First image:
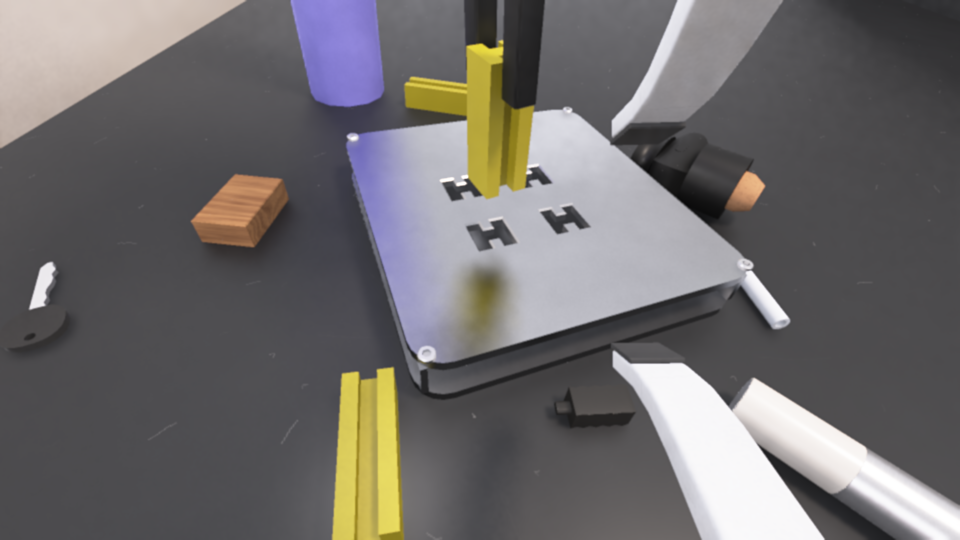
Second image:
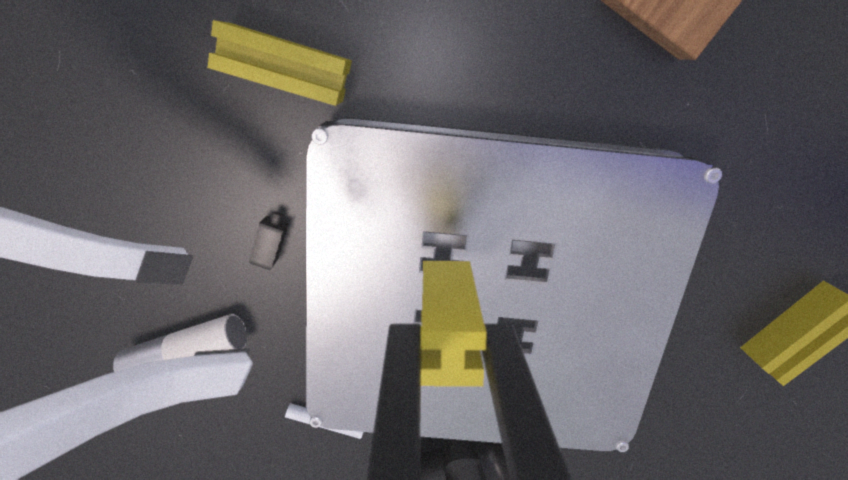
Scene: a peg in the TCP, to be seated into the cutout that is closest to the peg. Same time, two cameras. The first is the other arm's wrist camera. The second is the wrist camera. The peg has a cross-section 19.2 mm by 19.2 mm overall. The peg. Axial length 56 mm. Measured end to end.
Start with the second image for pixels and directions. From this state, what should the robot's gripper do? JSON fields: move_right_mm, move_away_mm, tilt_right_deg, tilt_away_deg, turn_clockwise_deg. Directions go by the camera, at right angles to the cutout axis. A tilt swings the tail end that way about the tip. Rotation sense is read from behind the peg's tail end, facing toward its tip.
{"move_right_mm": -0.2, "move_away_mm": 0.2, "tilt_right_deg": 0, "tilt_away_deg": 2, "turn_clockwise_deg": 6}
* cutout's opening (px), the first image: [491, 233]
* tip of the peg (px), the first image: [495, 182]
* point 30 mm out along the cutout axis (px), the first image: [496, 181]
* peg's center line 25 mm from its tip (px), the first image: [498, 131]
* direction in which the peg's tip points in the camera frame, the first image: [-0.01, 0.70, 0.71]
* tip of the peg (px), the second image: [446, 282]
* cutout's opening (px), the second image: [443, 254]
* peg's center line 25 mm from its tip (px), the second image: [448, 311]
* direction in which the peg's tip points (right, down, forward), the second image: [0.01, -0.33, 0.94]
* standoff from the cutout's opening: 29.6 mm
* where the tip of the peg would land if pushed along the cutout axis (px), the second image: [443, 254]
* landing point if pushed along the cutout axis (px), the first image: [491, 233]
